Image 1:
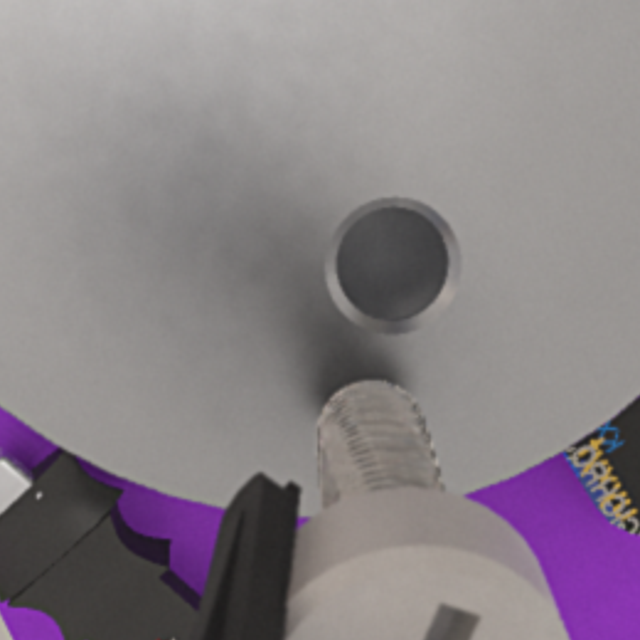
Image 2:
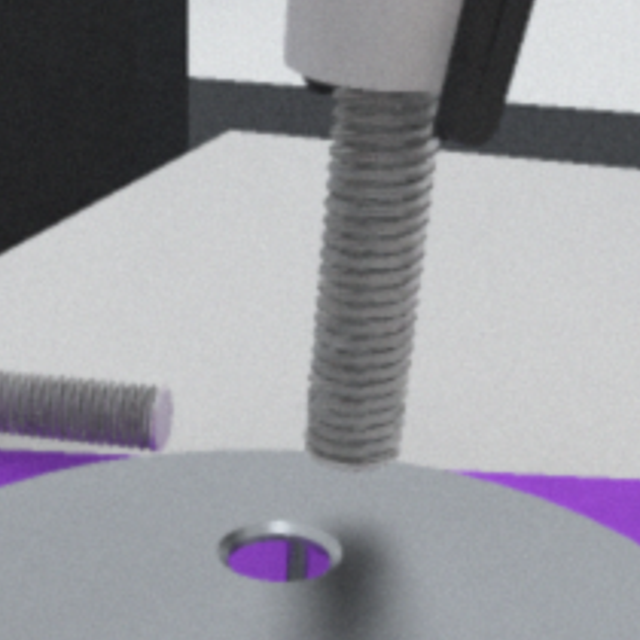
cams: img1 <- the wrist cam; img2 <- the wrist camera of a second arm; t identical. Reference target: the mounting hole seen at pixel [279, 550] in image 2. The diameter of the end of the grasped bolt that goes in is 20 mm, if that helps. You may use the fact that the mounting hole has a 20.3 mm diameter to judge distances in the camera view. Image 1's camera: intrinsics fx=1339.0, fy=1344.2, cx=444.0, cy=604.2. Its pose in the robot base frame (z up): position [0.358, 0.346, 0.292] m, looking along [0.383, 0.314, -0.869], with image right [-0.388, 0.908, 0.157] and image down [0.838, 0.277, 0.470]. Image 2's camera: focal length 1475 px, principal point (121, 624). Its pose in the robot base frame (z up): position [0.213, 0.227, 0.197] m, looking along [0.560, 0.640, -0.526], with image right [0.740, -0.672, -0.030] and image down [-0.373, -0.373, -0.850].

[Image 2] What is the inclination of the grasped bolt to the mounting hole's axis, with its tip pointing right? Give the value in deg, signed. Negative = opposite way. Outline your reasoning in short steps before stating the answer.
Tip at (351, 449)
50 mm back along its center line: (376, 208)
If it were straight, that would be at (365, 204)
The difference has a component of 11.6 px right
At about 5.48 px/mm, that's 11.6 / 5.48 = 2.1 mm
Its back end leans asin(2.1 / 50) = 2° that way, so its tip points left
Answer: -2
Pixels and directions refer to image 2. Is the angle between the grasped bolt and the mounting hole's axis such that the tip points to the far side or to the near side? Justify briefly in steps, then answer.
If it were straight, the grasped bolt would be seen about 65° from end-on
It's seen about 62° from end-on
Its back end leans 65 - 62 = 3° to the near side, so its tip points to the far side
Answer: Far side
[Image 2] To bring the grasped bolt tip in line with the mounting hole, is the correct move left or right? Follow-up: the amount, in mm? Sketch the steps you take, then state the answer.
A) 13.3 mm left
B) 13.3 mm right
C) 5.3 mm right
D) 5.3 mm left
Tip at (351, 449), mounting hole at (279, 550)
Gap along the axis ≈ 11.1 mm
Pushed straight in, it lands at (348, 498)
Its miss has a component of 66.5 px right
Scale that way ≈ 5.01 px/mm
Offset = 66.5 / 5.01 = 13.3 mm
Answer: A
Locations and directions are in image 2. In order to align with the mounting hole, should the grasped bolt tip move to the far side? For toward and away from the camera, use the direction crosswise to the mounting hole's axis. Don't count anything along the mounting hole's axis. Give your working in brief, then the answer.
Image 2: tip at (351, 449), mounting hole at (279, 550)
Image 1: tip at (371, 432), mounting hole at (393, 267)
Let g be the gap along the axis, d the offset away from image 2's camera, and s the offset to the right in image 2
s ≈ 13.3 mm
In image 2 it looks 20.8 mm out along the axis: 0.88 g + 0.48 d - 0.01 s = 20.8
In image 1 it looks 23.5 mm out along the axis: 0.27 g + 0.95 d - 0.14 s = 23.5
Solving: g = 10.9 mm, d = 23.6 mm
Answer: No
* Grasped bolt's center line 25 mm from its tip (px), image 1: (380, 482)
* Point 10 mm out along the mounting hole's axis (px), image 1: (401, 282)
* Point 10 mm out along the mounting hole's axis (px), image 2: (280, 505)
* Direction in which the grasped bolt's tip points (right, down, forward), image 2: [-0.01, 0.82, 0.57]
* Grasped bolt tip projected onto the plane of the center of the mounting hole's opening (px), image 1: (365, 410)
